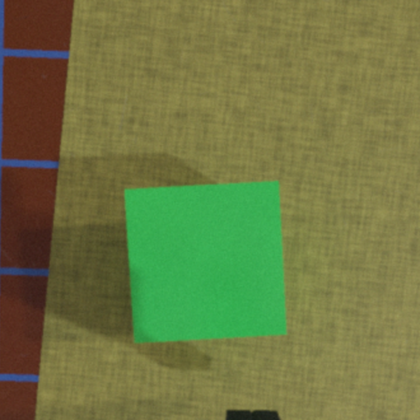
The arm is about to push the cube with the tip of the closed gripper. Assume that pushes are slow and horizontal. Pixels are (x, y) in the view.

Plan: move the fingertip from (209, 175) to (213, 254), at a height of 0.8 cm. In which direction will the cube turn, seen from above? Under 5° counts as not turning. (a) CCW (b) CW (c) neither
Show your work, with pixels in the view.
In the view, it goes mostly down.
The center of mass is at (210, 267).
The push's line passes through the center of mass.
Pushing down, through the center of mass, slides it with almost no turn.
Answer: c
